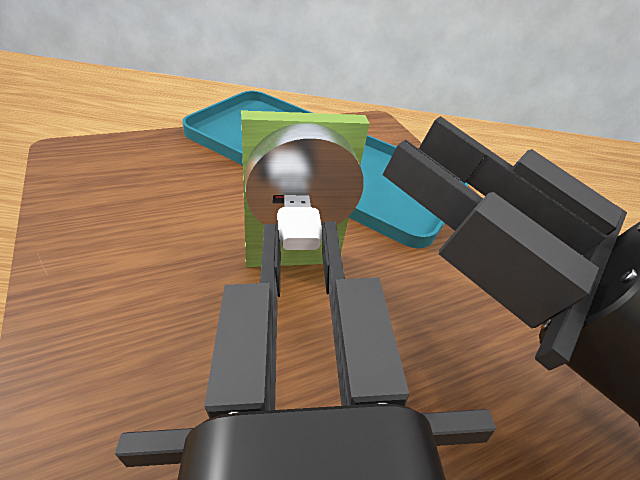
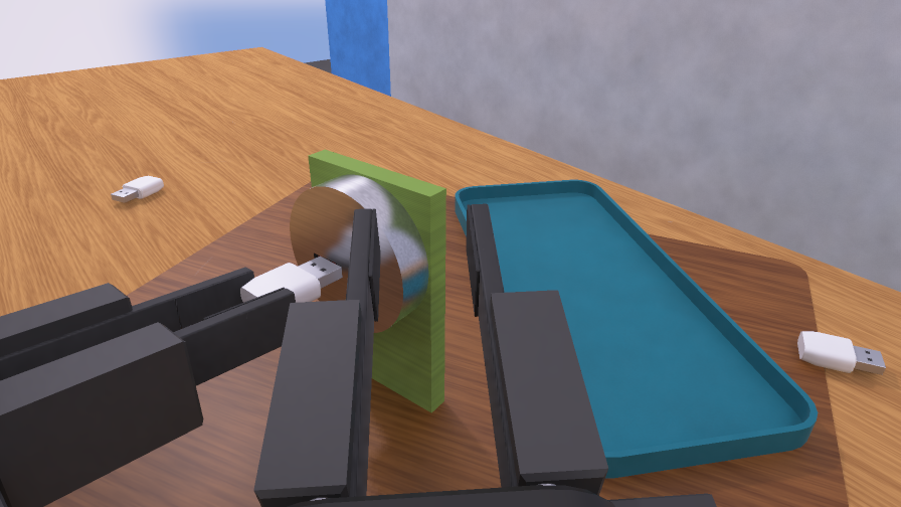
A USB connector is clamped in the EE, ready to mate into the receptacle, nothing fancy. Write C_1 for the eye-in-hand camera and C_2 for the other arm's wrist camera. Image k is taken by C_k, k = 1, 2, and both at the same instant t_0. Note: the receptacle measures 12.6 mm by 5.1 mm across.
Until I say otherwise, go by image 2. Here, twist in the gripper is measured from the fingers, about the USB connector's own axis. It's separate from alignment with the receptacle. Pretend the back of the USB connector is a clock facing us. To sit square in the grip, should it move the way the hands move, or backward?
It should move backward, 6°.
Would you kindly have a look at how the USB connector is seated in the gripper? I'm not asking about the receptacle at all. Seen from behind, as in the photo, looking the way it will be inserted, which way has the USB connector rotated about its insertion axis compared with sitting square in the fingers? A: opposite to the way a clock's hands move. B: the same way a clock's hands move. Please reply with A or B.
B
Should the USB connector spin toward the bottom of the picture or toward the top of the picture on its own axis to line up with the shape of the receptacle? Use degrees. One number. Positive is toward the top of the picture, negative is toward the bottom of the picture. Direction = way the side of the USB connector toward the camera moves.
0
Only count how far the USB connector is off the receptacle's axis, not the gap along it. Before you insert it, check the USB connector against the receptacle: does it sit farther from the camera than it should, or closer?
Closer
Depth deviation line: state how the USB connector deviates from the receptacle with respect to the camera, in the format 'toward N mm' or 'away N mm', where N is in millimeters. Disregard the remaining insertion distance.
toward 4.8 mm
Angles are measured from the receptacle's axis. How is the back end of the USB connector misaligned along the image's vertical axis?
Tilted up
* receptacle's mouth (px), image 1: [285, 199]
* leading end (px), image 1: [296, 198]
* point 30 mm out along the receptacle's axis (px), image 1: [292, 242]
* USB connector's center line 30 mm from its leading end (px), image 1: [301, 240]
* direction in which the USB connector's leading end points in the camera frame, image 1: [-0.11, -0.70, 0.71]
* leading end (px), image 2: [331, 266]
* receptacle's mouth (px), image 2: [325, 263]
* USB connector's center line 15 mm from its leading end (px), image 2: [297, 282]
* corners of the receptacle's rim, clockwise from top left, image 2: [313, 252], [336, 263], [338, 275], [314, 264]
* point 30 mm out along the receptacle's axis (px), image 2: [258, 300]
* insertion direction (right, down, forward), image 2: [0.60, -0.40, 0.69]
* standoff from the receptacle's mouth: 1.5 mm
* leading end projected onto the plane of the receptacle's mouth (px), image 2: [334, 264]
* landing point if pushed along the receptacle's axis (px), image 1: [296, 196]
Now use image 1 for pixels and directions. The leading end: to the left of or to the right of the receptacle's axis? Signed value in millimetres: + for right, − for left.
5.1
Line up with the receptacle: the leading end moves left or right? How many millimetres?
left, 5.1 mm
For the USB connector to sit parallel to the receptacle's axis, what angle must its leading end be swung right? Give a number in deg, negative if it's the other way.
-3
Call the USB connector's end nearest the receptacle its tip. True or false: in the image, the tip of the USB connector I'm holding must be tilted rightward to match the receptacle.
False
